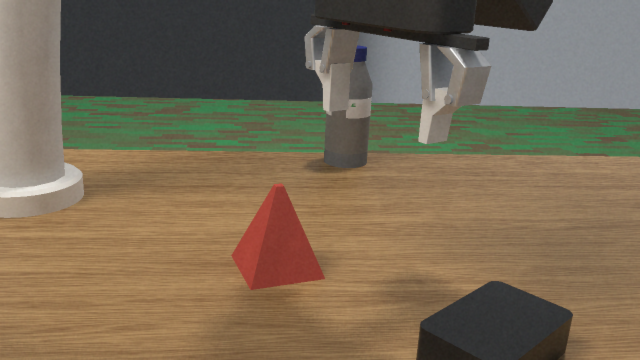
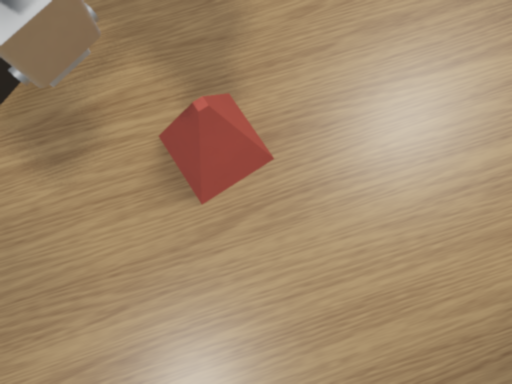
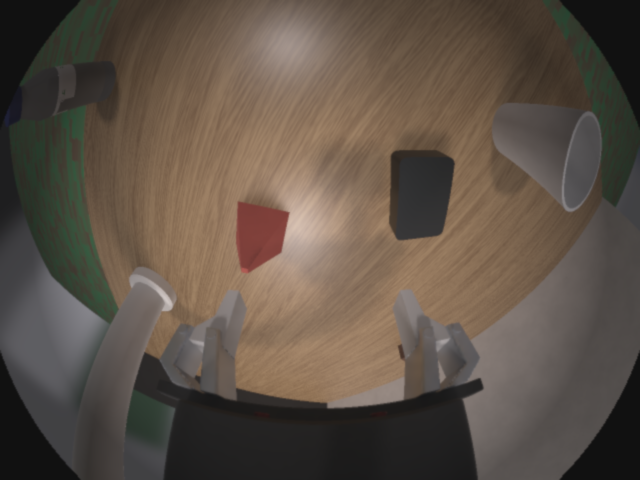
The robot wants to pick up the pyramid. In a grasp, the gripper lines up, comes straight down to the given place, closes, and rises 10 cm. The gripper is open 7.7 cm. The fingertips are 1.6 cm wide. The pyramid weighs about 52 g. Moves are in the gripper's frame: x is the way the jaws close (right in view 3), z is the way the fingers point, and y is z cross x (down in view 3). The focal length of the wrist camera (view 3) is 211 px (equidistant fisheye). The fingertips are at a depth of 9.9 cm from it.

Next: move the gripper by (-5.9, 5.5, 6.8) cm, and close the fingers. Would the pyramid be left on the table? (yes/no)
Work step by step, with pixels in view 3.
Open fingertips: (218, 275) and (296, 277)
Their height above the table: 4.3 cm
Way in: clear.
Between the pads: nothing. They close 0.6 cm to the side of it.
Answer: yes

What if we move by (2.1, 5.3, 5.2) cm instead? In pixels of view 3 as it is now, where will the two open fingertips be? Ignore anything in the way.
(299, 290) and (388, 288)

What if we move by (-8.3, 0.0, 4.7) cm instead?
(166, 243) and (253, 243)
